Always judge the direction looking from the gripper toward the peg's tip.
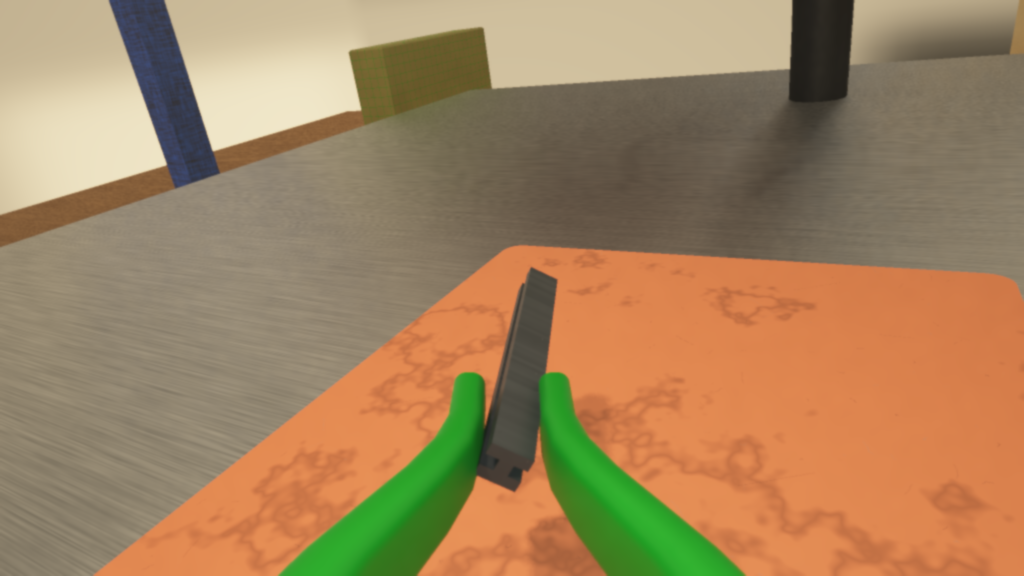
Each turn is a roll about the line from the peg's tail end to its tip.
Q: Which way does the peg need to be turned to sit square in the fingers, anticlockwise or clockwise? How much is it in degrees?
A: anticlockwise, 25 deg
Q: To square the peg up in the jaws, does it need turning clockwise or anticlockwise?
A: anticlockwise
